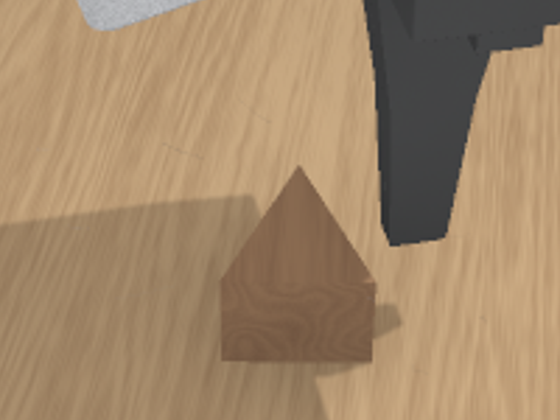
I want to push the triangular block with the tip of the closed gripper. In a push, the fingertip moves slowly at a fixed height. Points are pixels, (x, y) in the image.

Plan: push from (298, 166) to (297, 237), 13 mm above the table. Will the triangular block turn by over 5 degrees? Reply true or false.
false
